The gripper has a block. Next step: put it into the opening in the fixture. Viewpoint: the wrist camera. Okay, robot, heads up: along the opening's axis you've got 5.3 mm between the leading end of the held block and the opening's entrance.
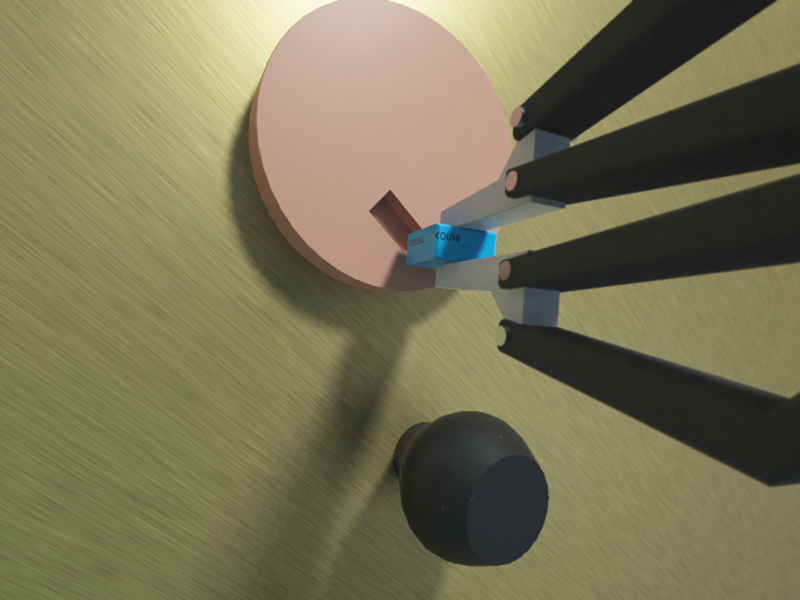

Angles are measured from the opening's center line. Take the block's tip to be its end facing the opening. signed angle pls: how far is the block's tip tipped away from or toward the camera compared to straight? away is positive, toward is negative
+9°
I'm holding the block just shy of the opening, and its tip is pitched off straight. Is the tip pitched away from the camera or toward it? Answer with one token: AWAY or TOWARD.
AWAY
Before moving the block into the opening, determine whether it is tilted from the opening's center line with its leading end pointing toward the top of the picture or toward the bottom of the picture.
down
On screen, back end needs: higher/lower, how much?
Lower, 2°
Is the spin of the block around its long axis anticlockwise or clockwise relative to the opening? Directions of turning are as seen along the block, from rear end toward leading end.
anticlockwise
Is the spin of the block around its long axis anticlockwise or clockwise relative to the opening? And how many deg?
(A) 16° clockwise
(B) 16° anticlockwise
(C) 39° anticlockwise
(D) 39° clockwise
C
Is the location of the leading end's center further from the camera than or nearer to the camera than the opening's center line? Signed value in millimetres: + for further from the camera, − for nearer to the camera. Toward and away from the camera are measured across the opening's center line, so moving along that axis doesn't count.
7.7
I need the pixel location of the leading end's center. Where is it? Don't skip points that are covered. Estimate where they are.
[433, 253]
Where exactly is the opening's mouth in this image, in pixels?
[399, 223]
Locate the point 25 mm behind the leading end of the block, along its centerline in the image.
[466, 245]
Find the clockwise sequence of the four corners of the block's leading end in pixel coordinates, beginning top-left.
[409, 237], [457, 244], [455, 269], [407, 263]
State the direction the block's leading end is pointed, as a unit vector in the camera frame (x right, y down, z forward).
[-0.33, -0.01, 0.95]
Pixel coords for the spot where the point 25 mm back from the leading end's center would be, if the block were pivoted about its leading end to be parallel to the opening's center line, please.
[477, 245]
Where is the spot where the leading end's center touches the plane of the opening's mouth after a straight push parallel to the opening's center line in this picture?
[425, 254]
